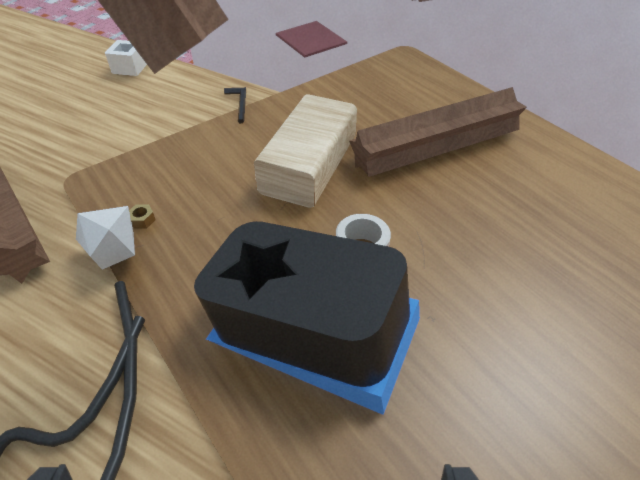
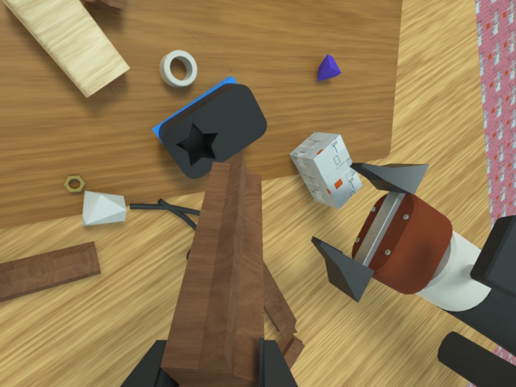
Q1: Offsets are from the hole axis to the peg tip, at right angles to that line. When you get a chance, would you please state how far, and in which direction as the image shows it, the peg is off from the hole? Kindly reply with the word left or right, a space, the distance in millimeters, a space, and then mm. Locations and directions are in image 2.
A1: right 1.3 mm

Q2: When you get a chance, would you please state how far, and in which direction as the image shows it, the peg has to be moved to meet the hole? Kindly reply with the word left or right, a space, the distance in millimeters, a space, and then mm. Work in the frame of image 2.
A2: left 1.3 mm

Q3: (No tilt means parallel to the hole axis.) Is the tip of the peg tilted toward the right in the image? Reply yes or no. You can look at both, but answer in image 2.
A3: yes

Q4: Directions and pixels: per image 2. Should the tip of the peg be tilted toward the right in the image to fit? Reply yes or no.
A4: no

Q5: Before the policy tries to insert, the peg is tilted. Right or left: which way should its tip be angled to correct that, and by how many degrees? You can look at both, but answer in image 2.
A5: Left, 21 degrees

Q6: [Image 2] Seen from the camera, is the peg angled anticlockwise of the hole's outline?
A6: No

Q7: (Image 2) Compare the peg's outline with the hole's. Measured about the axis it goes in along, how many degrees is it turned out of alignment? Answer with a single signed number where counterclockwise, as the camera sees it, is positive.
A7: -27 degrees

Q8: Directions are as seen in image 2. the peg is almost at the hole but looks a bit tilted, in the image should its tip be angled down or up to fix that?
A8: its tip should be angled down.

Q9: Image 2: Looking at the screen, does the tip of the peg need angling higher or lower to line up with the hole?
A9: Lower

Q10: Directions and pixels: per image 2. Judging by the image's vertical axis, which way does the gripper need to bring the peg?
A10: Down

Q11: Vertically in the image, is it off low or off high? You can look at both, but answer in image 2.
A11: High
